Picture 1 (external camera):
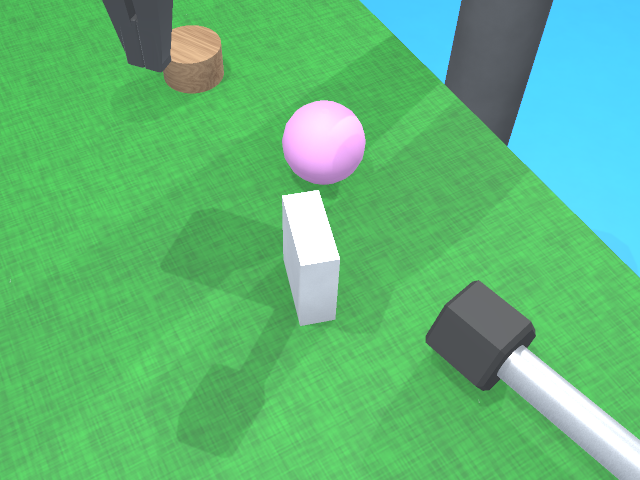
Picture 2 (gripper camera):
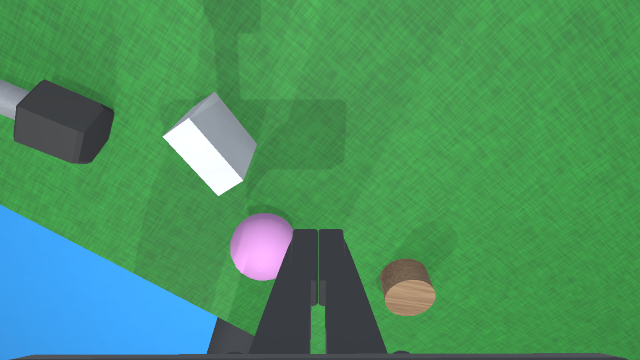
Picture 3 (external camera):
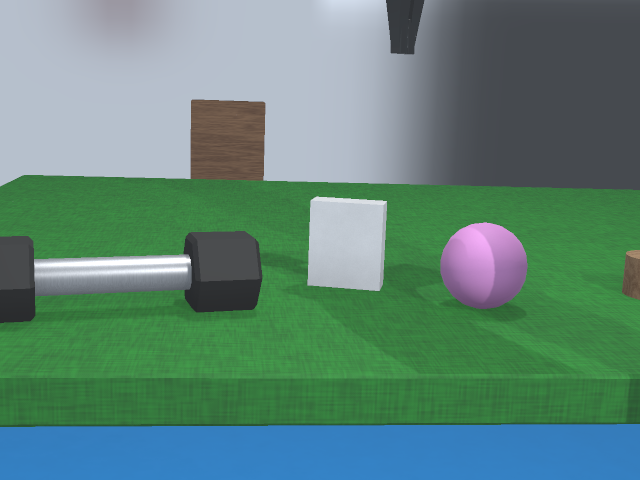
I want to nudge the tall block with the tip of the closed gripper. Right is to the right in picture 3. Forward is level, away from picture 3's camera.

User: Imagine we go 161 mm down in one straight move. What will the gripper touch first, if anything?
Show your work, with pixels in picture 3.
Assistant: Path of the gripper's tip: (402, 53) to (392, 245)
Height above the table: 180 mm to 19 mm
Nothing is in the way.
Answer: Nothing
